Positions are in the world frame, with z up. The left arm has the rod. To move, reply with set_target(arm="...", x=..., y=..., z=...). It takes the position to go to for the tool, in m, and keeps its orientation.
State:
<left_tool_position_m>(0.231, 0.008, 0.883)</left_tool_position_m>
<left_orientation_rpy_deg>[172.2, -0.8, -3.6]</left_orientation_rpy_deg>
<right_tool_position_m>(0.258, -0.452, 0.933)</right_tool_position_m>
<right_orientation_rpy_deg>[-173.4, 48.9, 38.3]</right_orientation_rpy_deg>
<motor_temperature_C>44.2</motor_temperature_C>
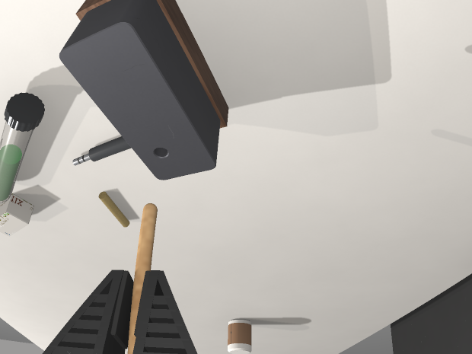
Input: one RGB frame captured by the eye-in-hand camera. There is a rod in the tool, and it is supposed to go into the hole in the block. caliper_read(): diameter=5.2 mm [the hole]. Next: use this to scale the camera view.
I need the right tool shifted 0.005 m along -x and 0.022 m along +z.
set_target(arm="right", x=0.253, y=-0.452, z=0.955)

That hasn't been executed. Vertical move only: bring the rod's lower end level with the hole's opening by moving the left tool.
set_target(arm="left", x=0.231, y=0.008, z=0.860)
